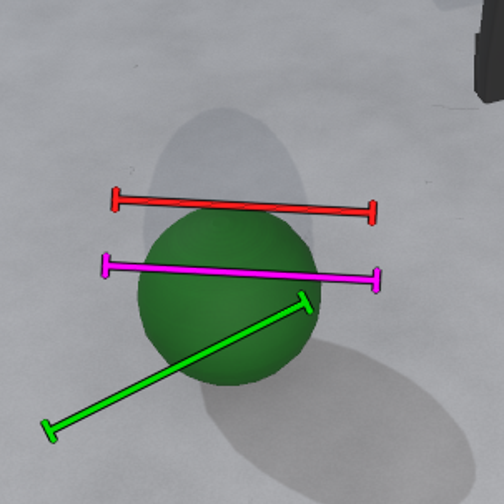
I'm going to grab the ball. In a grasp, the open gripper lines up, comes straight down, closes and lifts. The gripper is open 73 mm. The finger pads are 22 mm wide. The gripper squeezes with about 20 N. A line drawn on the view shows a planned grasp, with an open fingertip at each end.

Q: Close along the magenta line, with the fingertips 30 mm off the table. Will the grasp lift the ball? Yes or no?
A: Yes
